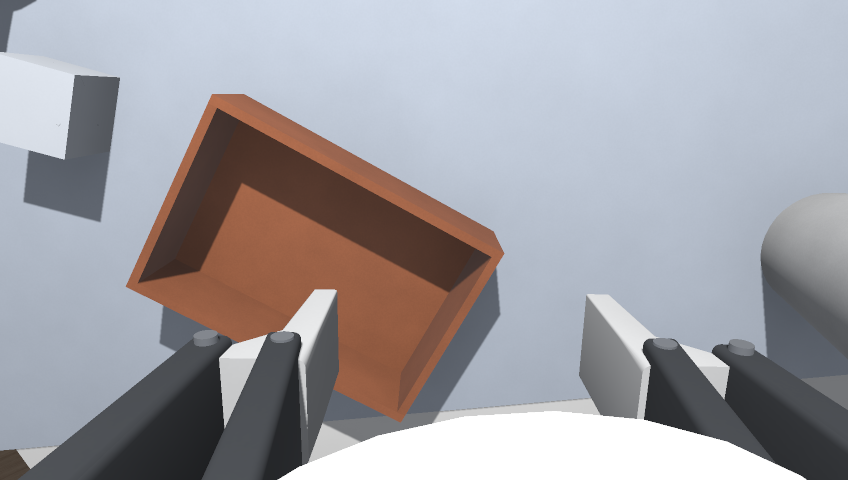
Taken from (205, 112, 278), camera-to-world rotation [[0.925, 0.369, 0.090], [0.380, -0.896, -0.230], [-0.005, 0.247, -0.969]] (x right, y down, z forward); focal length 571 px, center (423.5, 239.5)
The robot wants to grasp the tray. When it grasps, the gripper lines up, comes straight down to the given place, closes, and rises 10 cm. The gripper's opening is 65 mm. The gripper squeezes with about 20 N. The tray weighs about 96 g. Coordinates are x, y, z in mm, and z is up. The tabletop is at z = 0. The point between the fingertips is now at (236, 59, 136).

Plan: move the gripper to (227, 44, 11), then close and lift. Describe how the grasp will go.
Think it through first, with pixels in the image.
Open fingertips: (348, 247) and (482, 249)
Their height above the table: 11 mm
Way in: a finger hits the tray at (490, 245).
Answer: A finger hits the tray on the way in.
